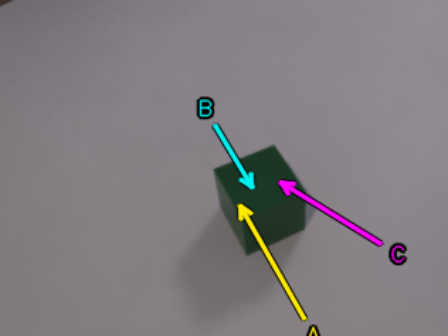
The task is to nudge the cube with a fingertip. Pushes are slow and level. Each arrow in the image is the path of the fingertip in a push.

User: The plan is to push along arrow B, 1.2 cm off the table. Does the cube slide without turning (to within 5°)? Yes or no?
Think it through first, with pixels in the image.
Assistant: The push goes from (215, 125) to (251, 186).
In the image, it goes mostly down.
The center of mass is at (260, 200).
The push's line passes through the center of mass.
Pushing down, through the center of mass, slides it with almost no turn.
Answer: Yes
